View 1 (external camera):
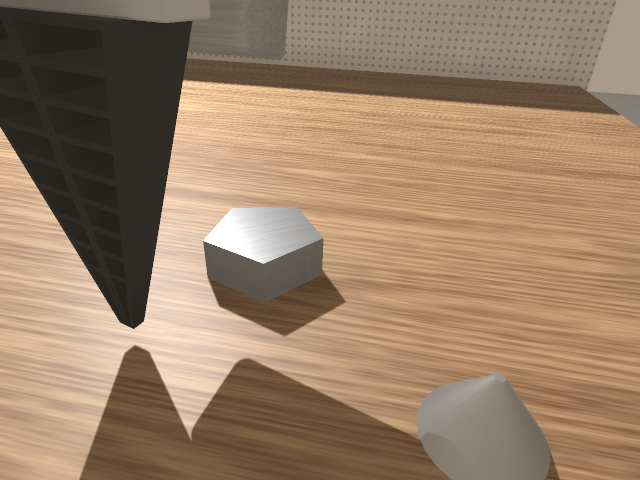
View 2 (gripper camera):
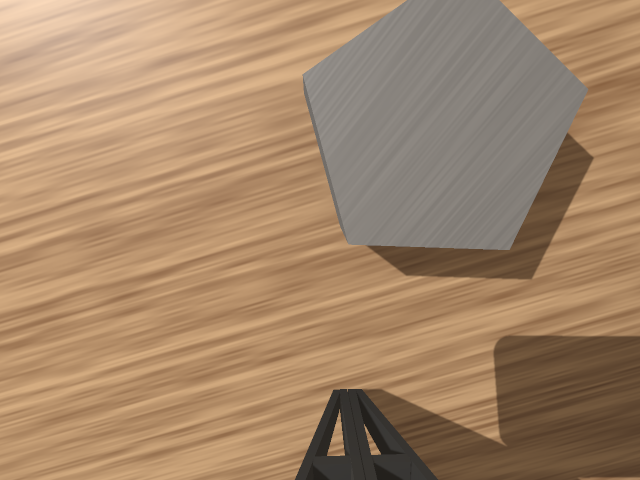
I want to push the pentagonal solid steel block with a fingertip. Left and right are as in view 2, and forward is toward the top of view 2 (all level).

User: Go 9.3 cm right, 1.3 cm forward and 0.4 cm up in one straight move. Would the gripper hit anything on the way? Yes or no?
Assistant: No
